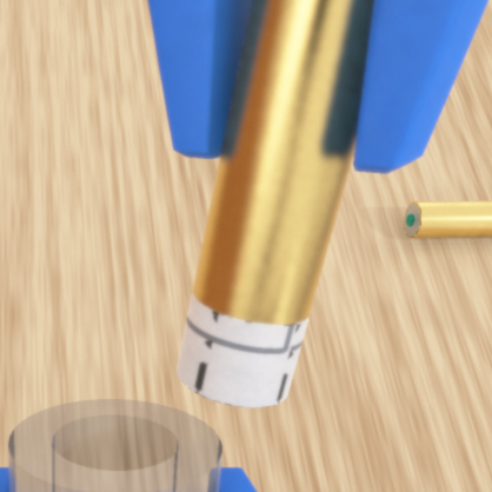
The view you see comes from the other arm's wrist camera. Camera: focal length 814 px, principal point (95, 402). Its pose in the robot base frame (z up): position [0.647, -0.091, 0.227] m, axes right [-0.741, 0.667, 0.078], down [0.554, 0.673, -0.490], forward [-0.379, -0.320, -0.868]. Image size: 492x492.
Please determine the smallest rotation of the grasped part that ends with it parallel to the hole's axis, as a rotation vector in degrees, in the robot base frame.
[7, 2, 4]

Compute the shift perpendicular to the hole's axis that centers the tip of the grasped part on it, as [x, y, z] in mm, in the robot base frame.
[14.6, -6.3, 2.9]

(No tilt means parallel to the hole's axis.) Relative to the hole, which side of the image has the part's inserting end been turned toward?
Left

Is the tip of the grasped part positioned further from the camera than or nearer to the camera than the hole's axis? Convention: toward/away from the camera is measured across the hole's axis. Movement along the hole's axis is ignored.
further

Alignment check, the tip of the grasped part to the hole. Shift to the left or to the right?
left

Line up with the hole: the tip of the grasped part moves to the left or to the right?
left

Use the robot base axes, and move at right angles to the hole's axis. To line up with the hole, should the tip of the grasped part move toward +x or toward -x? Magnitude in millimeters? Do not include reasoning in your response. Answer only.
+x, 14.6 mm

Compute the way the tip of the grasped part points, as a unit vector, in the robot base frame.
[0.42, 0.36, -0.83]

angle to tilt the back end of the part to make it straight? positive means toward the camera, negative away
-2.4°

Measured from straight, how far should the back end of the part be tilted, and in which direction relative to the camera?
2.4°, away from the camera
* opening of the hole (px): (115, 440)
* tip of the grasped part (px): (231, 383)
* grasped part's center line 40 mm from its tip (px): (312, 43)
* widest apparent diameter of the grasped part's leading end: 113 px
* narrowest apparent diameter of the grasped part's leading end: 44 px
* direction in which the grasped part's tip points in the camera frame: [-0.14, 0.88, 0.45]
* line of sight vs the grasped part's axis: 66.7 deg
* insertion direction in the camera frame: [-0.01, 0.92, 0.40]
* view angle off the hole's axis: 63.9 deg
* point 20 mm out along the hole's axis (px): (119, 281)
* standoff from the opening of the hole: 5.1 mm
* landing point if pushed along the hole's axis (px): (227, 420)
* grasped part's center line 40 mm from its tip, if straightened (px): (260, 39)
